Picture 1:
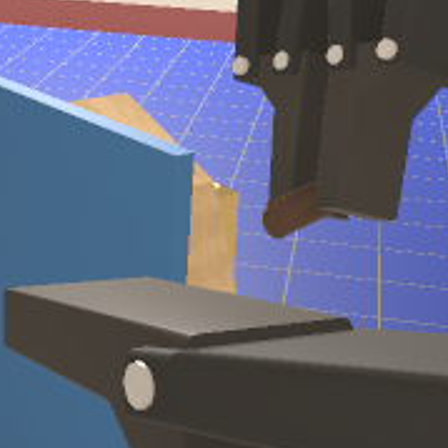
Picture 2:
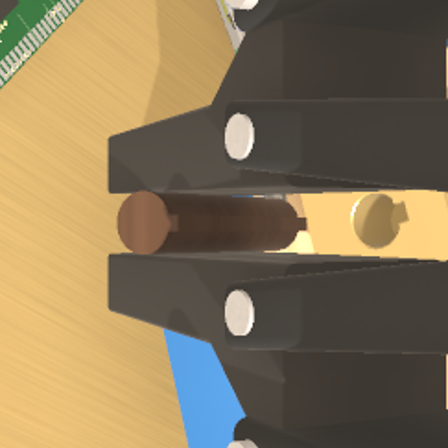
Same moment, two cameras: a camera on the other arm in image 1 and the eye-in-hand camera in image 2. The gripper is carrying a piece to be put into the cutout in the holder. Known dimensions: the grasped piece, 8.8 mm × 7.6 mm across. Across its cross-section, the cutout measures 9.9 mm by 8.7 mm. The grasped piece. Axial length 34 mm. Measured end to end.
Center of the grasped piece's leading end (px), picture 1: (274, 223)
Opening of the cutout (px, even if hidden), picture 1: (199, 232)
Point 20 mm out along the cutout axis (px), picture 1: (264, 215)
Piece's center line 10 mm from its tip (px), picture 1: (303, 209)
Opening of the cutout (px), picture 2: (375, 220)
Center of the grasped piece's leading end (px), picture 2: (275, 224)
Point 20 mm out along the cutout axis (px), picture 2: (303, 220)
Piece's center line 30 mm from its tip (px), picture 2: (160, 222)
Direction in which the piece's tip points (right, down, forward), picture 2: [0.52, 0.01, 0.86]
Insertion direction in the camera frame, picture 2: [0.63, 0.00, 0.78]
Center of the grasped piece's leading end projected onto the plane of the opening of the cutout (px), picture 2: (361, 224)
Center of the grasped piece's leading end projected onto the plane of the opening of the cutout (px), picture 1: (199, 243)
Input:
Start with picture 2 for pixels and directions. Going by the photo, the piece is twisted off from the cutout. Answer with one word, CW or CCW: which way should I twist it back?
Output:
CCW
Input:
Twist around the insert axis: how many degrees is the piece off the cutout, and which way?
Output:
16°, clockwise
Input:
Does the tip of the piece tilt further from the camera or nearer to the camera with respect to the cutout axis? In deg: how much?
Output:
Further, 8 deg
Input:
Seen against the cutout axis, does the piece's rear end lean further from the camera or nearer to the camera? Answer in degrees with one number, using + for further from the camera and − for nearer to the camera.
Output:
-8
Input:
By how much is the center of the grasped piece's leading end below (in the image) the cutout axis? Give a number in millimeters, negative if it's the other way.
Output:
0.6
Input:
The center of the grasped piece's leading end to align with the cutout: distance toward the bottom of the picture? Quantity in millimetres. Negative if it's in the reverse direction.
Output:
-0.6
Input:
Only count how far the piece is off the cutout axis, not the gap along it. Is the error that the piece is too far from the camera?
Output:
Yes
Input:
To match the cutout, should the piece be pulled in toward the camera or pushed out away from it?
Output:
Pulled in
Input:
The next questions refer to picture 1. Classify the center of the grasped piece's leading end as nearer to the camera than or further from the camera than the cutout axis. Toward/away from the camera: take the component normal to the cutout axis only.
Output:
Further
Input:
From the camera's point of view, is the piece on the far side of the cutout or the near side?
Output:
The far side
